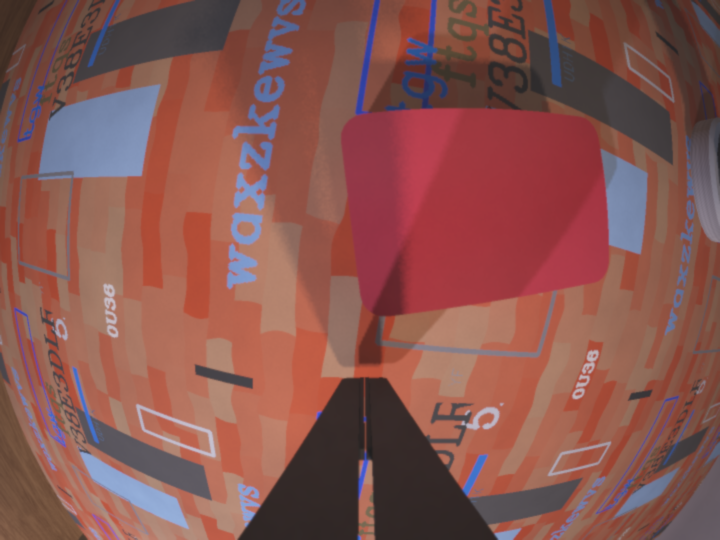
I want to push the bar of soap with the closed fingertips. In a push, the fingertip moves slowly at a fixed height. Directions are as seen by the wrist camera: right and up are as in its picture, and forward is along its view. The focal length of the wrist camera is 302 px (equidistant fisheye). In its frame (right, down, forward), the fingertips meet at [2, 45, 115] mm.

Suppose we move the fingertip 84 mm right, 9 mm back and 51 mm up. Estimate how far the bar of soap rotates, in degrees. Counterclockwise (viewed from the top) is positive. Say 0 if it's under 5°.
12

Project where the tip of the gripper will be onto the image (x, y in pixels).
[565, 255]

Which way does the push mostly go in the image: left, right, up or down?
right
